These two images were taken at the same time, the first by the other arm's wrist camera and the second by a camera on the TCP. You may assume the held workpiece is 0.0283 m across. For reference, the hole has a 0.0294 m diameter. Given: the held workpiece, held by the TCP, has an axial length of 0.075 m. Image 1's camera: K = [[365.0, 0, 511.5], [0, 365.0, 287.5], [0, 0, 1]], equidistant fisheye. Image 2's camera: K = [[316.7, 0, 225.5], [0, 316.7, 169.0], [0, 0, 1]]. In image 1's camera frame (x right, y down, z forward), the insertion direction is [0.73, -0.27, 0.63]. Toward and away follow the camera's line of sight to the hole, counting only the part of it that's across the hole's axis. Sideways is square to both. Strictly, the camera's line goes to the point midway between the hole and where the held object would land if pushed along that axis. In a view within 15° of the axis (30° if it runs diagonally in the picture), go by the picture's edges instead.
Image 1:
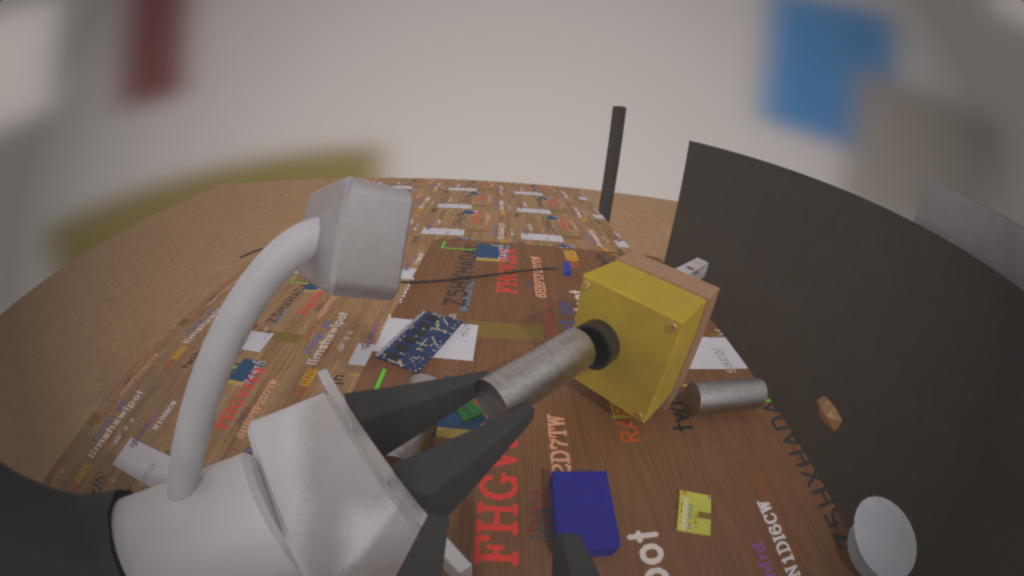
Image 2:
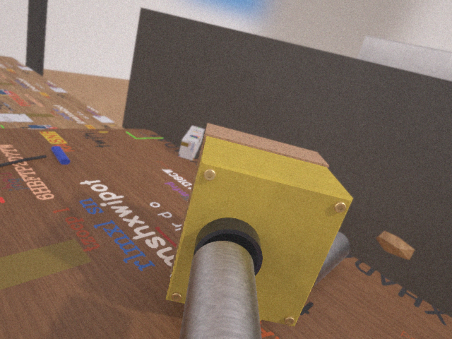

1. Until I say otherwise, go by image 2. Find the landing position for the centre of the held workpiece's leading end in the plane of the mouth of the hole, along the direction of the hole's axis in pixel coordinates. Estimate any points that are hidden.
(222, 253)

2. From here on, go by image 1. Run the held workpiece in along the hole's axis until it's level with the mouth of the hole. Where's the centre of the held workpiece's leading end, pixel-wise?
(587, 342)

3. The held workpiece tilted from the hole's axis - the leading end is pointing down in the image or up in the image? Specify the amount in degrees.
Up, 1°

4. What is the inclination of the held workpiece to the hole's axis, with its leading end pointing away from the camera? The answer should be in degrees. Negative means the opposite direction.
-1

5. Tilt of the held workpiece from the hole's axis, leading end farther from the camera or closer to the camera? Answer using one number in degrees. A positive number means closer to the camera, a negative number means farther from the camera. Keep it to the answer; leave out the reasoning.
+1

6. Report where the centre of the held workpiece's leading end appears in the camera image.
(578, 347)

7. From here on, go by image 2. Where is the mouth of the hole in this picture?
(227, 259)

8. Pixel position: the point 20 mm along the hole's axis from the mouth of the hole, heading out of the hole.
(228, 288)

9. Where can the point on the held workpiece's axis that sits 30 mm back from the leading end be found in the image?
(221, 321)

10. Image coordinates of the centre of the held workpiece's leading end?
(222, 266)

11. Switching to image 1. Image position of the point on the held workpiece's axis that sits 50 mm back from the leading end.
(524, 382)

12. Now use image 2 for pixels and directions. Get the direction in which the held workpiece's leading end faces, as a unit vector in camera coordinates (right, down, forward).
[0.01, -0.38, 0.92]

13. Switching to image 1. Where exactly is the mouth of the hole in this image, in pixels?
(590, 347)

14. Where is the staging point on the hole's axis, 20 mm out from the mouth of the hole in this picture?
(572, 359)
